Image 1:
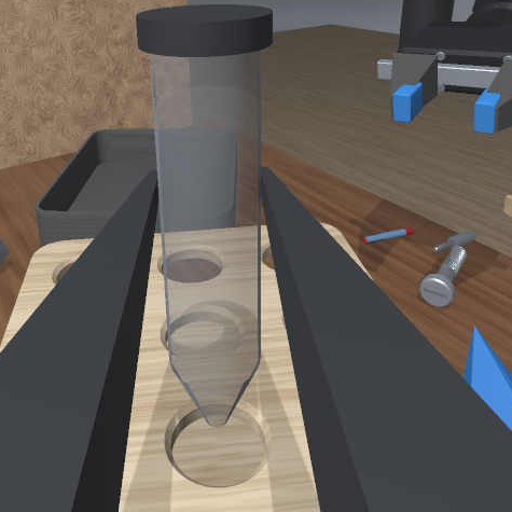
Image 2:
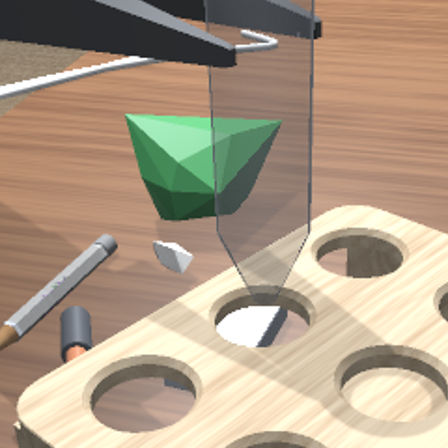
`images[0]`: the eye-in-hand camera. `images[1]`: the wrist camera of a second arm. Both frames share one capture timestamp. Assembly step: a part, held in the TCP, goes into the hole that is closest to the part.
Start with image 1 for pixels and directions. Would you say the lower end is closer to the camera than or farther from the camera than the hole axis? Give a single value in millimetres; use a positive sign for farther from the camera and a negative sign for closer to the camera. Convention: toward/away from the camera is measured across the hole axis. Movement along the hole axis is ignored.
1
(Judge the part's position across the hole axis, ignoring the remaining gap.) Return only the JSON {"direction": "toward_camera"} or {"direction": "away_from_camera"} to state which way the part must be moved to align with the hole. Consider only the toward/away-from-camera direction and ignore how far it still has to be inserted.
{"direction": "toward_camera"}
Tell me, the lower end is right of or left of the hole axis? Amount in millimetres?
0 mm
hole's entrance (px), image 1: [218, 437]
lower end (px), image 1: [216, 418]
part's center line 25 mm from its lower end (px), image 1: [214, 354]
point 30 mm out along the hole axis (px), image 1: [215, 360]
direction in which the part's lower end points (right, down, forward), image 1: [0.03, 0.95, 0.32]
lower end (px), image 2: [265, 298]
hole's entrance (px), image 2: [262, 314]
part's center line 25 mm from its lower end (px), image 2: [263, 228]
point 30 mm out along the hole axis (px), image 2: [260, 231]
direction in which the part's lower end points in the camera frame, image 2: [0.04, 0.82, 0.57]
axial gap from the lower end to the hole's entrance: 6 mm
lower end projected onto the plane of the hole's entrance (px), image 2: [265, 315]
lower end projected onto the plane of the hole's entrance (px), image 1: [217, 433]
